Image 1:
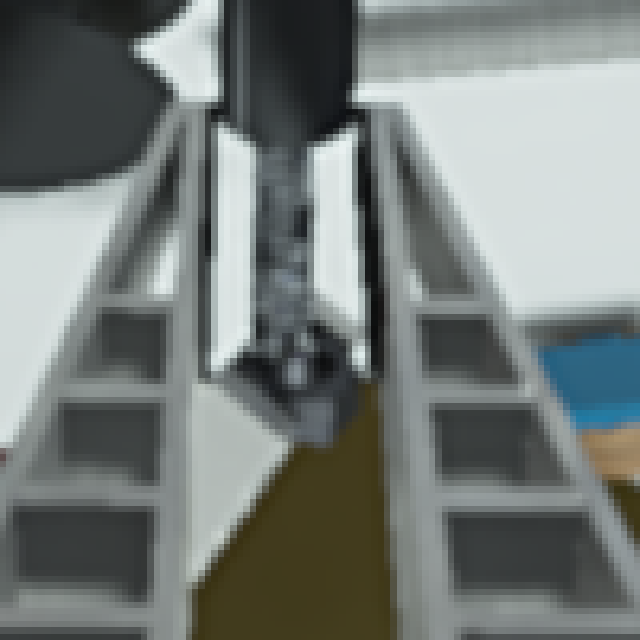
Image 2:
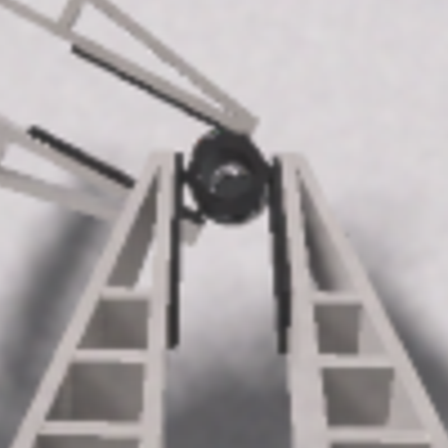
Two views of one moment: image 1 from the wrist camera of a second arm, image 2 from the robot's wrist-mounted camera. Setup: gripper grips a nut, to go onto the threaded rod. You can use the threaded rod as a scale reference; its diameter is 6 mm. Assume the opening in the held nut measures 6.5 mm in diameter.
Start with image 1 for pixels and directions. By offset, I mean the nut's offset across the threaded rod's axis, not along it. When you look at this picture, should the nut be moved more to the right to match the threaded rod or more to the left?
left

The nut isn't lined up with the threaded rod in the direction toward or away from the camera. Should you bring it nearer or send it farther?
Farther
